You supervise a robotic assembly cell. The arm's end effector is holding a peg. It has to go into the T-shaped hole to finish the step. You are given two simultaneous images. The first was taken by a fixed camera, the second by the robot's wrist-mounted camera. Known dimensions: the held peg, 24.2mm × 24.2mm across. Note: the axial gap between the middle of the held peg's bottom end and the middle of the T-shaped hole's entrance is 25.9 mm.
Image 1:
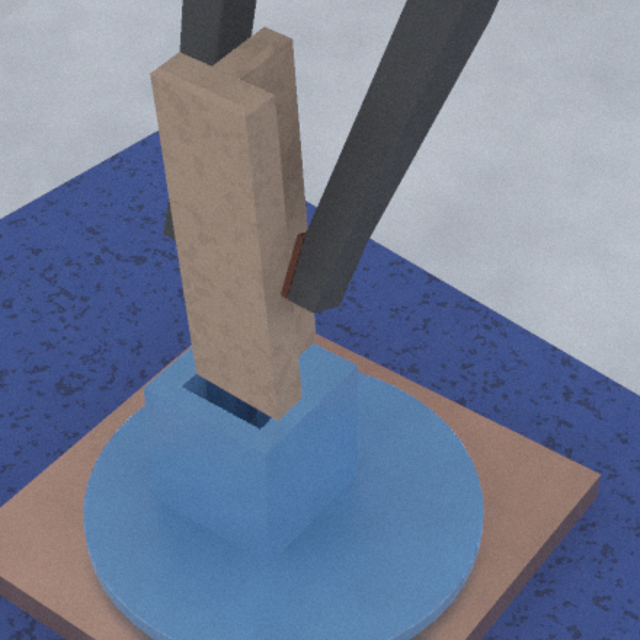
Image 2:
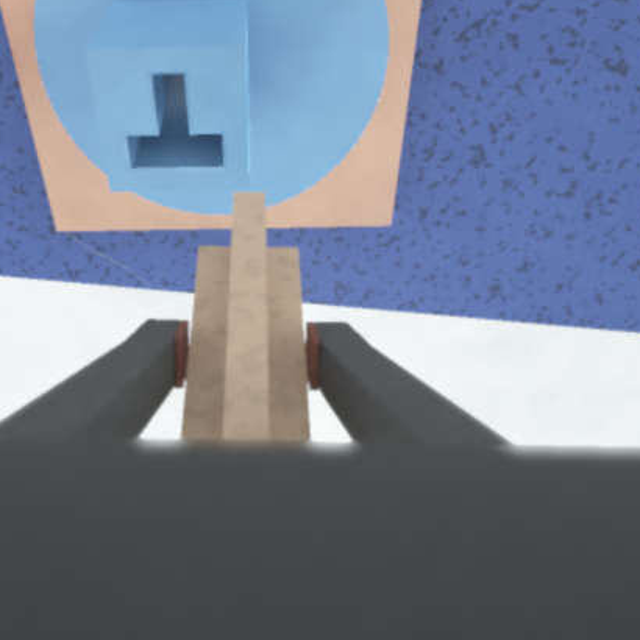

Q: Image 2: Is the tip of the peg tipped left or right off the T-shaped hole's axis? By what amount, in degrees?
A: 1 degree left

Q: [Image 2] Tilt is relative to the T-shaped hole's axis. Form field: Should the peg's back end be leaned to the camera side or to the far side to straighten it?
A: The back end should be leaned 5° to the camera side.

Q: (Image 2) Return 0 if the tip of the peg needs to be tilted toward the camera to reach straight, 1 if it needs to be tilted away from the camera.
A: 1

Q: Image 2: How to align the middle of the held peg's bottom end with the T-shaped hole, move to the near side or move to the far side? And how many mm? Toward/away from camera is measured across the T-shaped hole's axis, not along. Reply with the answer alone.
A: 12.6 mm to the near side

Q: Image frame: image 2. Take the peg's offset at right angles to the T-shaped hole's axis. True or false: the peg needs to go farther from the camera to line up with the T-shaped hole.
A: False

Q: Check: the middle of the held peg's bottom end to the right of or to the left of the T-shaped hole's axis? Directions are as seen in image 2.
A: Right

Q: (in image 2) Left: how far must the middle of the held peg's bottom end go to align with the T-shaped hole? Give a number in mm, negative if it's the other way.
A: 21.7
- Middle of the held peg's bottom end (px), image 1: (271, 368)
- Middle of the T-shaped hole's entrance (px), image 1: (251, 376)
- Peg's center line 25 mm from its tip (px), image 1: (262, 289)
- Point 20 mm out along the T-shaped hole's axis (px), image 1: (248, 316)
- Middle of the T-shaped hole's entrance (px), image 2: (172, 124)
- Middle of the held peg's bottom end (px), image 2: (248, 231)
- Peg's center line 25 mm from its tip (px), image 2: (247, 303)
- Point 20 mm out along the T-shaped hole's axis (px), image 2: (164, 160)
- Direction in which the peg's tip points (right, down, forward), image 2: [0.01, -0.71, 0.70]
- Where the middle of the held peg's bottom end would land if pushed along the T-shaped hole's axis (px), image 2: (249, 179)
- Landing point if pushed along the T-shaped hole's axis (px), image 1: (273, 447)

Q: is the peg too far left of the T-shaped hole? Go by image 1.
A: no

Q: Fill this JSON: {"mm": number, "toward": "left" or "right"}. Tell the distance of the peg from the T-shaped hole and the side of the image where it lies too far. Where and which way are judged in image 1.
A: {"mm": 4.8, "toward": "right"}
